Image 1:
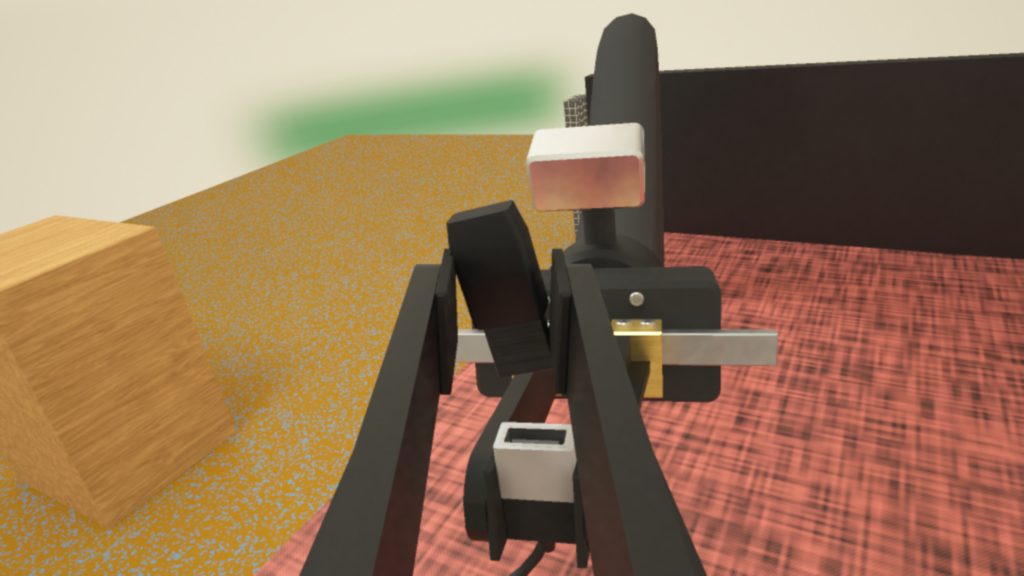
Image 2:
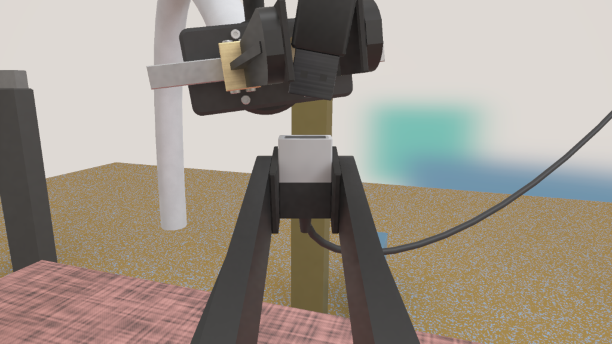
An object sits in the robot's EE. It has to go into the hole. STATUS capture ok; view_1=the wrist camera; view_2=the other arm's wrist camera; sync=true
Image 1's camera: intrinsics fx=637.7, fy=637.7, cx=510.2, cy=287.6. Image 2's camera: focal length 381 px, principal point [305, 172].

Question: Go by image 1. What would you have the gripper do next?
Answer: Swing the object's rear end 10° right and 3° toward the camera, pivoting on its tip. Shift the object 6.1 mm toward the camera. Then slide it straight in.
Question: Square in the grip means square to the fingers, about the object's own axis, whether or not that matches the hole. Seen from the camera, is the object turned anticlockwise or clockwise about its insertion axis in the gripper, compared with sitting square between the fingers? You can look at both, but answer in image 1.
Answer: Clockwise
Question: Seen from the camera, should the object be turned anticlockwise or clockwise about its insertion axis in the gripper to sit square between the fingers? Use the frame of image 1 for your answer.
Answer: Anticlockwise
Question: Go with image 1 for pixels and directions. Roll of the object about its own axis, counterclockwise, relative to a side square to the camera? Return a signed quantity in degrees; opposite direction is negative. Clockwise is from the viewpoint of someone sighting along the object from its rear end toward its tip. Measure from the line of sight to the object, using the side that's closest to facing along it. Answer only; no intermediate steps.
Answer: -17
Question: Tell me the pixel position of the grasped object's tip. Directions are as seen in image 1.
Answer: [528, 368]
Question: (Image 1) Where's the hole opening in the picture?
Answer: [535, 436]
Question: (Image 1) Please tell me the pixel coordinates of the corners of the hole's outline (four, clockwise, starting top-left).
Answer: [508, 427], [567, 429], [564, 445], [503, 442]
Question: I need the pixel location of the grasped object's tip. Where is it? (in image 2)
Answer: [309, 96]
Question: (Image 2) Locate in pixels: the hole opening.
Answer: [305, 137]
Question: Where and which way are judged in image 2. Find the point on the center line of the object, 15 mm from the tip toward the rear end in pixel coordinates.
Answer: [319, 40]
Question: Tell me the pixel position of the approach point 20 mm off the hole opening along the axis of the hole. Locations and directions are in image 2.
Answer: [305, 68]
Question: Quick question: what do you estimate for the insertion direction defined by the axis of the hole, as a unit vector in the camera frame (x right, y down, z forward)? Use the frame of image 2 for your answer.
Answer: [0.00, 0.97, 0.25]
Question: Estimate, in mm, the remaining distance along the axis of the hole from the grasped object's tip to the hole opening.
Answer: 12.4 mm
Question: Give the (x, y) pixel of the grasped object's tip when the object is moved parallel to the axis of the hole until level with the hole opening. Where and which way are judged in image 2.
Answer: [309, 140]
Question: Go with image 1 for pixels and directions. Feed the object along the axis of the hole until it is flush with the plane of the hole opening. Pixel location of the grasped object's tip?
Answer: [534, 418]
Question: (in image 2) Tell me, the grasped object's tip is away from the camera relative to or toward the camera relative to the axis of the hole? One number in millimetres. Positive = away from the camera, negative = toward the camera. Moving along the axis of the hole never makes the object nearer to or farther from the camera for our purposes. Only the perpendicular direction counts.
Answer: -6.0
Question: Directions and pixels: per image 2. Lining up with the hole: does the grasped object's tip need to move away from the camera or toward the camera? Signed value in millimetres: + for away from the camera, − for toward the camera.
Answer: +6.0
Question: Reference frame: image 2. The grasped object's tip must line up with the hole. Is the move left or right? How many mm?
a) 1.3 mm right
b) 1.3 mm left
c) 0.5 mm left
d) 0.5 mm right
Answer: b
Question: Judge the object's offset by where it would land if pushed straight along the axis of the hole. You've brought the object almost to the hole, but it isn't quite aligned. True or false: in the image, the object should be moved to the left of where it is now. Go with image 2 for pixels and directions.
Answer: True
